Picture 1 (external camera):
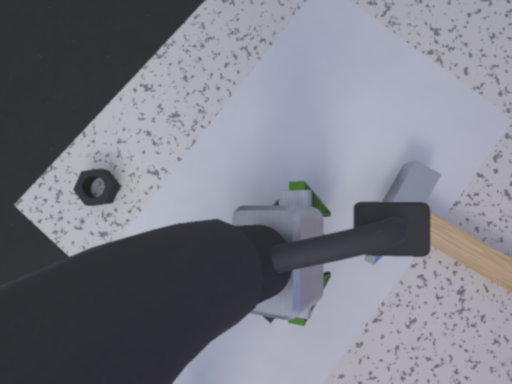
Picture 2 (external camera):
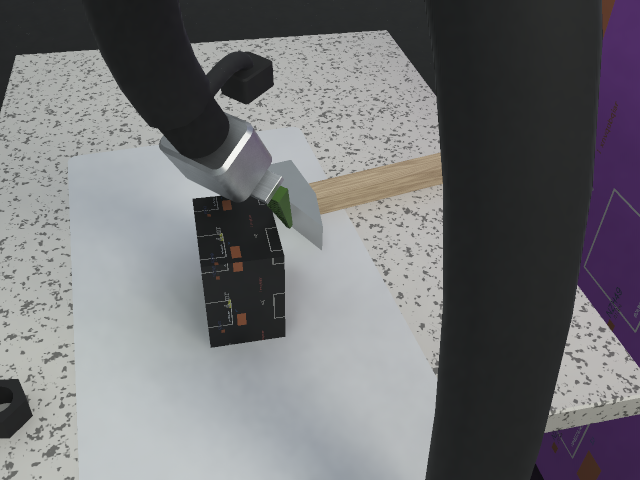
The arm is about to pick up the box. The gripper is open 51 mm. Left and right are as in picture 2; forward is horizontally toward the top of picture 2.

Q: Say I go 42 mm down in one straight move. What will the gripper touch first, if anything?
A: The box
